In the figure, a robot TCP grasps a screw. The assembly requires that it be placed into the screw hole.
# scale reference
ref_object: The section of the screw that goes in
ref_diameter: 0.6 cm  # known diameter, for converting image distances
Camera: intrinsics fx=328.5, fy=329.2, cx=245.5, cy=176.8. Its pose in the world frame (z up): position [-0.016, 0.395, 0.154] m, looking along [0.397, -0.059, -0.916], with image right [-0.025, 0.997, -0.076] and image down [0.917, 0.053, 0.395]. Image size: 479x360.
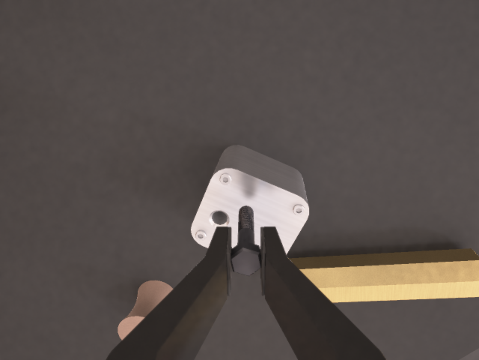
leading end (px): [246, 211]
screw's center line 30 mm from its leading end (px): [246, 257]
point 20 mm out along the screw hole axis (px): [211, 246]
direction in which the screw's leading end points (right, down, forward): [0.00, -0.38, 0.92]
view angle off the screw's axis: 28.4°
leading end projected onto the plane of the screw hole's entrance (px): [247, 202]
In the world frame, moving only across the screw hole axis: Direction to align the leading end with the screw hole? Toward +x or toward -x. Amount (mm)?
+x, 9.3 mm
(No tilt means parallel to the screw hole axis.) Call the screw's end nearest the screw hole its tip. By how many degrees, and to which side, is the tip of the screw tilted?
4.1° to the left
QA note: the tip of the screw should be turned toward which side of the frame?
Right
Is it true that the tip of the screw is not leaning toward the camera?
Yes
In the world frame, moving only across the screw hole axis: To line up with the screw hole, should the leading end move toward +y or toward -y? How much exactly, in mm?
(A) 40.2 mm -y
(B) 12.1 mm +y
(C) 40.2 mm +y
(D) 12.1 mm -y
D
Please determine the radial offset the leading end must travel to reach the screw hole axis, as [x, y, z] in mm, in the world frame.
[9.3, -12.1, 0.0]
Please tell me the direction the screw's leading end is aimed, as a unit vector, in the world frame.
[0.02, -0.08, -1.00]
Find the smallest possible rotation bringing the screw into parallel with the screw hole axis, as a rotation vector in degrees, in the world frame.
[4, 1, 0]
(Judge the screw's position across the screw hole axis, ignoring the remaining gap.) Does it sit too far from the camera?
No.
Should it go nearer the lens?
No
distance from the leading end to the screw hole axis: 15.3 mm
